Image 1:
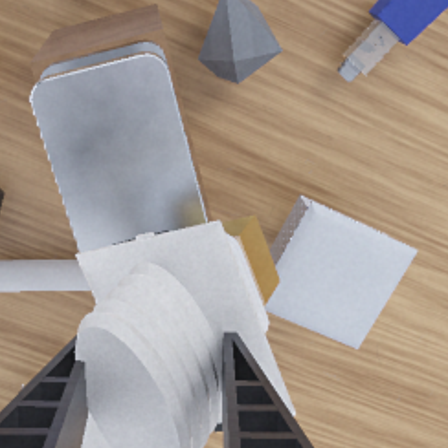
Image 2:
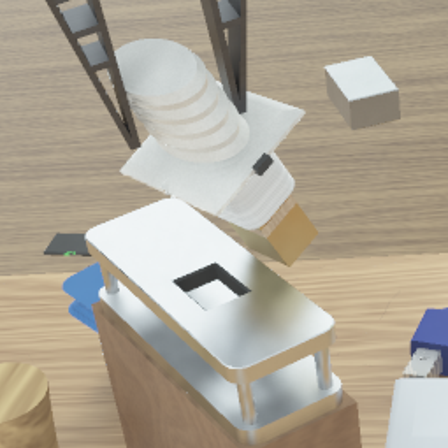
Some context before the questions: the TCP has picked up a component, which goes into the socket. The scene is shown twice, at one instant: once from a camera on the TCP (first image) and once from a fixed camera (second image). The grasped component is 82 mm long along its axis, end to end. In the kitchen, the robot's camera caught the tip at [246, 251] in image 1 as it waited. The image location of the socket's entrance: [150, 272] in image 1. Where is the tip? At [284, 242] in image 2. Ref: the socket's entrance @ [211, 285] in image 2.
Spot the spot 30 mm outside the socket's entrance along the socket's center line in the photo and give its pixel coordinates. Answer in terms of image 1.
[152, 316]

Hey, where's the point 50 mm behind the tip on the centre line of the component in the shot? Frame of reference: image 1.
[183, 336]

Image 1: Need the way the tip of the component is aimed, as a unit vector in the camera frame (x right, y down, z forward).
[0.35, -0.42, 0.84]

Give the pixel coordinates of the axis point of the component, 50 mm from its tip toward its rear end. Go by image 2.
[206, 140]

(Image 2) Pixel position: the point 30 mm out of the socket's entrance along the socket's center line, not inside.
[196, 205]

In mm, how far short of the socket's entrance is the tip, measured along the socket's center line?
4.1 mm

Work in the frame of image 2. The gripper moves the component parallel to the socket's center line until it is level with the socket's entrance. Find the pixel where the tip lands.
[285, 252]

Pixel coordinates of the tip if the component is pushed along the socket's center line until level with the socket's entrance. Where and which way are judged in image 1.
[244, 246]

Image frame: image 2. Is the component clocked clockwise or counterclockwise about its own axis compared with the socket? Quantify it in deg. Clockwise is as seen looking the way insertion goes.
Counterclockwise, 8 degrees

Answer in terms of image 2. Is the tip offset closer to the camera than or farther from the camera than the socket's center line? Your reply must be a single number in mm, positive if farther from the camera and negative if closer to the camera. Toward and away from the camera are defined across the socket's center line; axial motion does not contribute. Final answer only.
13.5

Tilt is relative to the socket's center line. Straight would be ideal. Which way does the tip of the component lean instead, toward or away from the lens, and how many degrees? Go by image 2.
Away from the lens, 11°

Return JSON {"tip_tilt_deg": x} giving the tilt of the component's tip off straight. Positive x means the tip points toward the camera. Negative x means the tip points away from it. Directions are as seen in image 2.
{"tip_tilt_deg": -11}

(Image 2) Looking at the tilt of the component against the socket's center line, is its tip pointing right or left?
Right

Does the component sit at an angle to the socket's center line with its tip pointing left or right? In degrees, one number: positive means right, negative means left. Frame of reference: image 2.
24

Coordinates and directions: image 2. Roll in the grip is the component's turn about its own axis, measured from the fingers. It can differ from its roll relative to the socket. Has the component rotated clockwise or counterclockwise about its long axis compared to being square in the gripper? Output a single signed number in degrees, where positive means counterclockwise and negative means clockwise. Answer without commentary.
24
